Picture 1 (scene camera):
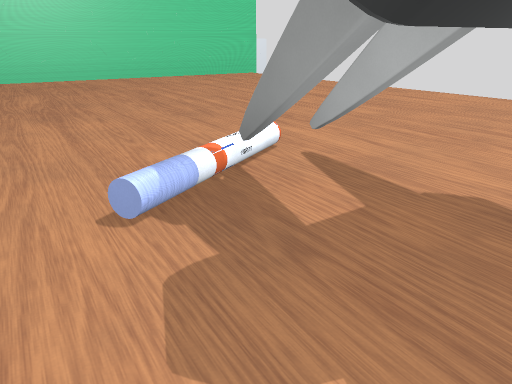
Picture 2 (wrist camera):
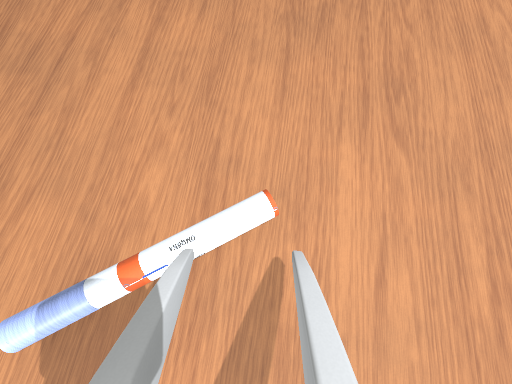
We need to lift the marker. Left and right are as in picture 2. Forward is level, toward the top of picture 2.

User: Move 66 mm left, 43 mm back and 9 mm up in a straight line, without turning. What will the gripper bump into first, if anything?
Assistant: Nothing
